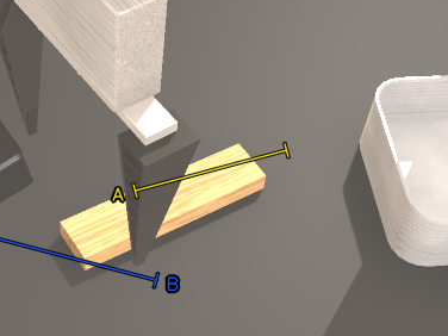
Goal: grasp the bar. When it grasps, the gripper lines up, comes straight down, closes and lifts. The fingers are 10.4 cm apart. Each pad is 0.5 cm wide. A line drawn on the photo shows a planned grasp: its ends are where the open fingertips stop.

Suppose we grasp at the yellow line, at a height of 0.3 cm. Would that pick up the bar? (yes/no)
no
